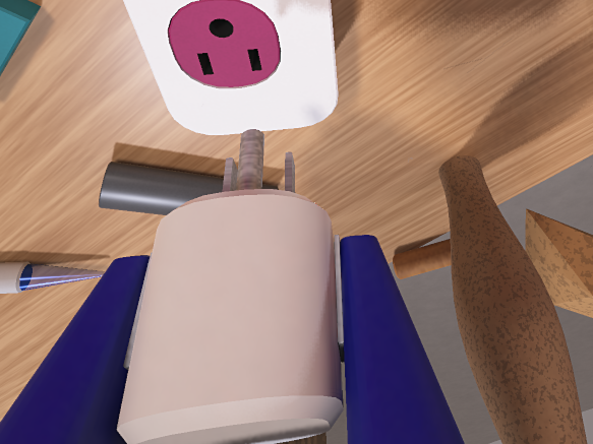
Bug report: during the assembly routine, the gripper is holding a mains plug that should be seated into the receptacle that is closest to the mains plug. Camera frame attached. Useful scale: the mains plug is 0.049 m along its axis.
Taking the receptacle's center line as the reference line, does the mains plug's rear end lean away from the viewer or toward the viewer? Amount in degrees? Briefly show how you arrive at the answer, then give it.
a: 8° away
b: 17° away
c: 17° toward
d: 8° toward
If it were straight, the mains plug would be seen about 50° from end-on
It's seen about 58° from end-on
Its rear end leans 58 - 50 = 8° away from the viewer, so its tip points toward the viewer
Answer: a
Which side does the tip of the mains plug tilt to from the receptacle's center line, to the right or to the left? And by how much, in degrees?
left, 2°
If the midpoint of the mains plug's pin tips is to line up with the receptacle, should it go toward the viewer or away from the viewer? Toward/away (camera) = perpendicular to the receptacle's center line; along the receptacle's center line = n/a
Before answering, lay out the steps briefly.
Tip at [257, 149], receptacle at [226, 46]
Gap along the axis ≈ 30.4 mm
Pushed straight in, it lands at [266, 59]
Its miss has a component of 7.4 px away from the viewer
Scale that way ≈ 2.97 px/mm
Offset = 7.4 / 2.97 = 2.5 mm
Answer: toward
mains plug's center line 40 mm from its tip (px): [244, 366]
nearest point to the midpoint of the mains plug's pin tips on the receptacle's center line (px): [208, 137]
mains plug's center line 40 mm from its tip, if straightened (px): [238, 356]
